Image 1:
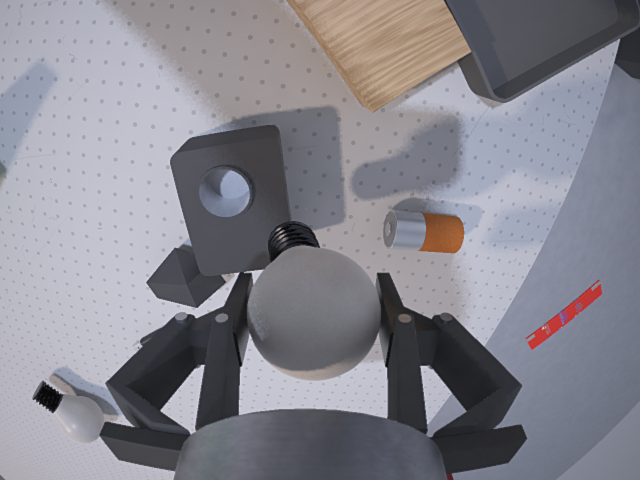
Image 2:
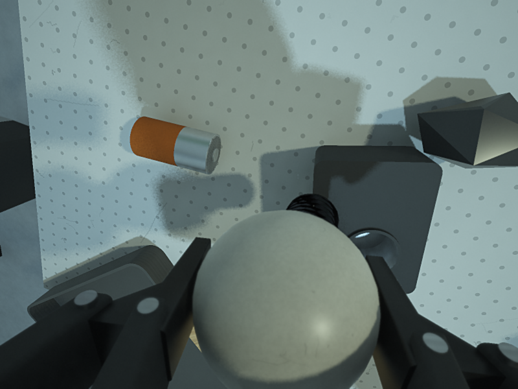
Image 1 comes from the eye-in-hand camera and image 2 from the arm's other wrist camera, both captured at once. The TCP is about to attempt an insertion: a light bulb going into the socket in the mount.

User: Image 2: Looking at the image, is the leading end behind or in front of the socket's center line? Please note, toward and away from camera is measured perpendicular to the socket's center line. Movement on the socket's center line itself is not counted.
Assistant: In front

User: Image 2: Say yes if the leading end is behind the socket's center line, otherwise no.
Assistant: No

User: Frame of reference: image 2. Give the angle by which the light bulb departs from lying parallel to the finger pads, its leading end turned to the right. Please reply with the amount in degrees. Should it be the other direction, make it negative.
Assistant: +13

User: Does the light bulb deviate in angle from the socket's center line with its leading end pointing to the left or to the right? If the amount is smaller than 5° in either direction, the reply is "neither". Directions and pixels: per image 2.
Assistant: Right

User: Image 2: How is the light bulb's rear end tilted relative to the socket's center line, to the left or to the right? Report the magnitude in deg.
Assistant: 6° left

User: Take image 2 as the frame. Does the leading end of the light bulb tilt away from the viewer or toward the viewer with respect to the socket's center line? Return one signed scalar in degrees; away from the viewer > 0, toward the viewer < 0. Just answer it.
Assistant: +3

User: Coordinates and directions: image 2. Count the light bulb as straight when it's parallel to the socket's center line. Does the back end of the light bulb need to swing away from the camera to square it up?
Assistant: Yes

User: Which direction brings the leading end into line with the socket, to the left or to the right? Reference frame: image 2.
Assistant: Right

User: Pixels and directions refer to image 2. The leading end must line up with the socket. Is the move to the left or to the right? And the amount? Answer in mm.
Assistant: 26.5 mm right
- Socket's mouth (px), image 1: [224, 193]
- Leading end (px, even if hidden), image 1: [291, 241]
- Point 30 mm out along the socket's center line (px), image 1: [215, 218]
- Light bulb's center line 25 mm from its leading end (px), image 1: [299, 268]
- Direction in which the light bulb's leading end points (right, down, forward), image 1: [-0.22, -0.49, 0.84]
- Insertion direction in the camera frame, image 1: [-0.10, -0.49, 0.87]
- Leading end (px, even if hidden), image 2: [311, 216]
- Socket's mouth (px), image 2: [371, 254]
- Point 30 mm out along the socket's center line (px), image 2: [382, 294]
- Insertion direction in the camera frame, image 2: [0.21, -0.38, 0.90]
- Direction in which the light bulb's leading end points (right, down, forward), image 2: [0.32, -0.35, 0.88]
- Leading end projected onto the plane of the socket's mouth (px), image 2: [312, 206]
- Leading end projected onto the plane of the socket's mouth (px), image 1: [290, 230]

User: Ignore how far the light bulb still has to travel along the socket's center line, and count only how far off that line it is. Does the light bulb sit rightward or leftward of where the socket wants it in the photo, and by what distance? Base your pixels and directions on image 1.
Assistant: Rightward, 38.1 mm

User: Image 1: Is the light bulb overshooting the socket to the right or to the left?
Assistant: right

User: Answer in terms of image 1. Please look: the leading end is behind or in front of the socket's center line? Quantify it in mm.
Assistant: 17.5 mm behind

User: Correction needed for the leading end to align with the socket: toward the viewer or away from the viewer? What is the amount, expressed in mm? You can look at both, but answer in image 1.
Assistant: 17.5 mm toward
